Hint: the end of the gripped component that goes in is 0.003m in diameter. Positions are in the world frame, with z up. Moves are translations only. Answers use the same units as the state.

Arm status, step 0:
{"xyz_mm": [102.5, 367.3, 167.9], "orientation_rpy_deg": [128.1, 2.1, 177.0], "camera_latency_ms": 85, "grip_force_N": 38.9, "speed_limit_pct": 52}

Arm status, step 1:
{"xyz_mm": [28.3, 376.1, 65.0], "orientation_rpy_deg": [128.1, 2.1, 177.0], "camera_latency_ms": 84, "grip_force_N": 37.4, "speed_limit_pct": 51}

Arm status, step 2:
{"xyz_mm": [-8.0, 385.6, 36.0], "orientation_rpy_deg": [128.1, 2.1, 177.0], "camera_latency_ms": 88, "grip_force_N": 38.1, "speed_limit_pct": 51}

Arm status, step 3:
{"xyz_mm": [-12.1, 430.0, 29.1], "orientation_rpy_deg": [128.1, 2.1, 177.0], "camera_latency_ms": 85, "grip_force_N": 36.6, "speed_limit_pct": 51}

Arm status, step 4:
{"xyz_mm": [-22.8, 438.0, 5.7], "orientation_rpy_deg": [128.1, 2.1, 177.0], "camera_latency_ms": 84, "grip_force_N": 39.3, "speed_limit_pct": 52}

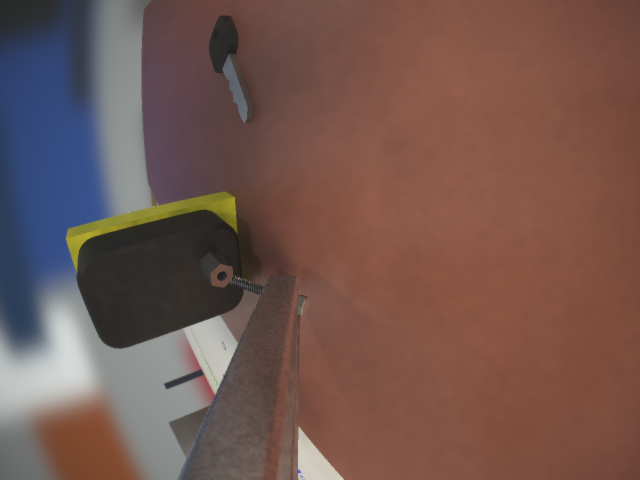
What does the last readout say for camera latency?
84 ms

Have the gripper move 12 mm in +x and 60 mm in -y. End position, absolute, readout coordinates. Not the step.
[-10.8, 378.0, 5.7]

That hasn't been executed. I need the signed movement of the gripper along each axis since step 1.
[-51.1, 61.9, -59.3]
